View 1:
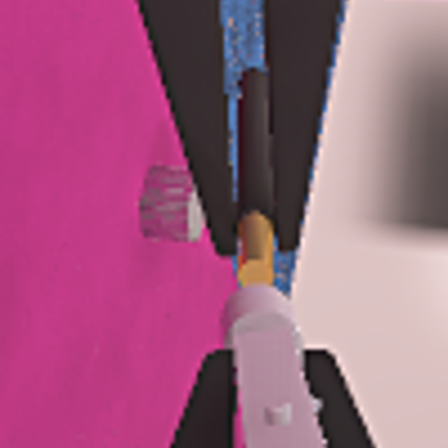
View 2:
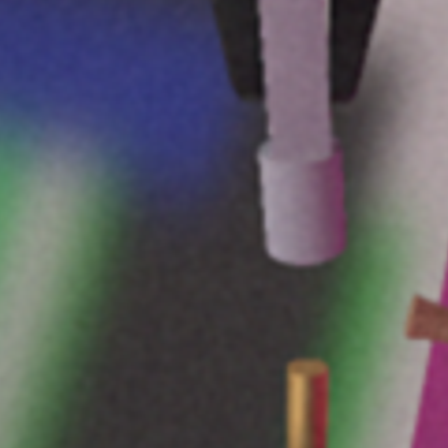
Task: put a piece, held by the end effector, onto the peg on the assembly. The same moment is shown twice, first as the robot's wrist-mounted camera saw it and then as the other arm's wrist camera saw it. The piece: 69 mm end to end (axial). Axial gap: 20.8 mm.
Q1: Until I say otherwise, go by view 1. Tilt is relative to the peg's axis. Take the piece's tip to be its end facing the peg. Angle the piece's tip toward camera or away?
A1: toward
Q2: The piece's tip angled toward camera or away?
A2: away
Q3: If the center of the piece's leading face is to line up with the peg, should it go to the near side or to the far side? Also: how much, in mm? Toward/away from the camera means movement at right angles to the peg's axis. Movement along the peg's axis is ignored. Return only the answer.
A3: far side, 2 mm
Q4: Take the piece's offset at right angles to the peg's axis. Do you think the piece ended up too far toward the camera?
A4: Yes
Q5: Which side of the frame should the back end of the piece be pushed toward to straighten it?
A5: Left
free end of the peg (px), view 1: (256,276)
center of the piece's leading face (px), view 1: (257,320)
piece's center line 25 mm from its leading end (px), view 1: (267,369)
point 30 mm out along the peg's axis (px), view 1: (257,361)
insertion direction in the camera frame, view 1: [0.02, -0.20, 0.98]
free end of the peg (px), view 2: (307,367)
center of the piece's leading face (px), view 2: (306,246)
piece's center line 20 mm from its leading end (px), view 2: (298,124)
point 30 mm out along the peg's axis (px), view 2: (307,185)
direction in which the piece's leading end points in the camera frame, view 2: [0.06, 0.91, 0.41]
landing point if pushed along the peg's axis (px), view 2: (306,372)
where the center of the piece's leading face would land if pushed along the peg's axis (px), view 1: (256,265)
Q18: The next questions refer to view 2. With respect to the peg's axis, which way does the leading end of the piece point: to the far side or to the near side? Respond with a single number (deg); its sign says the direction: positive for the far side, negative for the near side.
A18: +11
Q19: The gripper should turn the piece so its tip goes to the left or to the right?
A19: So the tip goes to the left.
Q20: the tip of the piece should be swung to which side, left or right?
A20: left
